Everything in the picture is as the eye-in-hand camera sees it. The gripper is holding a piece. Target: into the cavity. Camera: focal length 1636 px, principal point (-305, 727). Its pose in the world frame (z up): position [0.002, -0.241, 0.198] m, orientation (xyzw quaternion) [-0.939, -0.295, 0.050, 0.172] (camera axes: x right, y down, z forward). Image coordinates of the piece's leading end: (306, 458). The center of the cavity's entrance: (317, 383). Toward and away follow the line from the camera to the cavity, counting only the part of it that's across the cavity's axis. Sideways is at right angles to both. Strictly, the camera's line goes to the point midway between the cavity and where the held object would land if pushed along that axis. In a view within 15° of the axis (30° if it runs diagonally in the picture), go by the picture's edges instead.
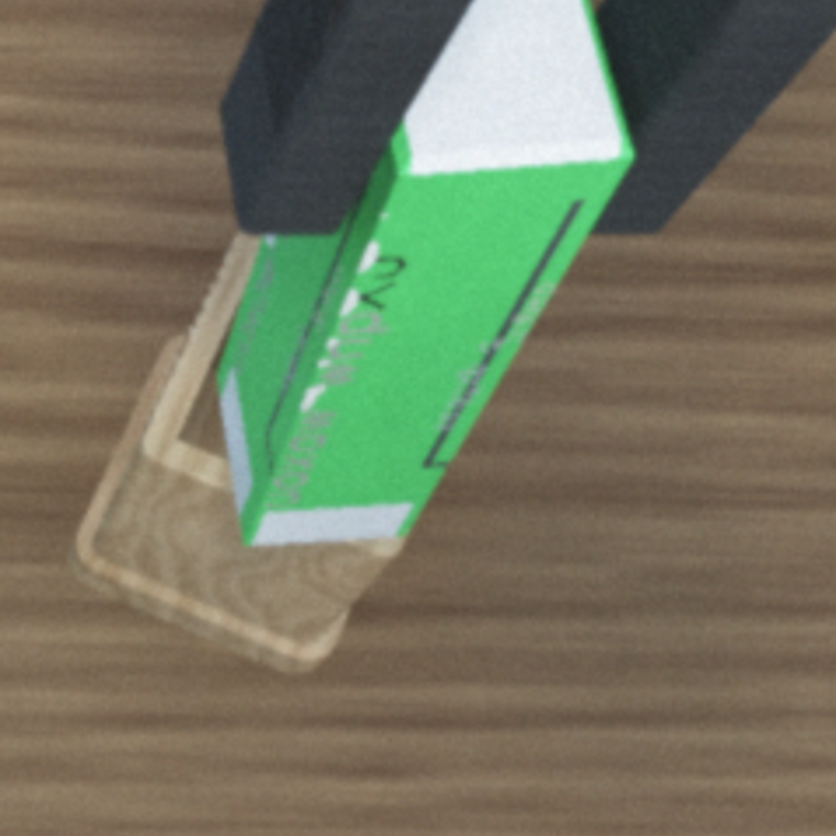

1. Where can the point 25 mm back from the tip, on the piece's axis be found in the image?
(367, 321)
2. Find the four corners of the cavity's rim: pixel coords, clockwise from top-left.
(260, 251), (455, 328), (378, 524), (176, 439)
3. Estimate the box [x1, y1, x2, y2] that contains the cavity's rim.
[176, 251, 455, 524]
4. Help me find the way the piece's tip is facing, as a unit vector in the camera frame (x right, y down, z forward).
[0.11, 0.38, 0.92]
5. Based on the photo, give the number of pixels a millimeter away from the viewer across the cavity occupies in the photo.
7.1
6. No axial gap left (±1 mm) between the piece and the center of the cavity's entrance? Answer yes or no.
No
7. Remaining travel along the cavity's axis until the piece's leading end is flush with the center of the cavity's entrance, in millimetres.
8.4 mm
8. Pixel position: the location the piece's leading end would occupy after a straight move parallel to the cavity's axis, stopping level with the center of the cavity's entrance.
(280, 495)
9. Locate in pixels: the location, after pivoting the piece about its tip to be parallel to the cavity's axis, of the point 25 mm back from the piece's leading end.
(398, 327)
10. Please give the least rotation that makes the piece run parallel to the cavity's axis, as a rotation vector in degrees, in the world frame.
[-2, 6, 0]
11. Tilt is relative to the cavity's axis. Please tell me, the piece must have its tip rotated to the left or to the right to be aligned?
To the left.
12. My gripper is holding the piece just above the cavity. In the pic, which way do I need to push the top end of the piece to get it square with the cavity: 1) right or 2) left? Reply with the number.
1
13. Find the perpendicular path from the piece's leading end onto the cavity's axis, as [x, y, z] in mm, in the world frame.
[-3.4, 16.0, 0.0]
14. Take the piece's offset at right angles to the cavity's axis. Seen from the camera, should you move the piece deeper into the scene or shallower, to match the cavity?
Deeper
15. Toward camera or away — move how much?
15.9 mm away from the camera.
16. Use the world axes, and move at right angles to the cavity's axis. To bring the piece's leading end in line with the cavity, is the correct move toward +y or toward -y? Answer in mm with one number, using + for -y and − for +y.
-16.0
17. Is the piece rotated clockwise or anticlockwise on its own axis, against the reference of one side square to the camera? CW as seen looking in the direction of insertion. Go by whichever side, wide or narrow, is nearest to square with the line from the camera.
Anticlockwise
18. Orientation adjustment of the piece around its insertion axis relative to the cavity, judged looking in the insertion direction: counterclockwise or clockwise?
clockwise
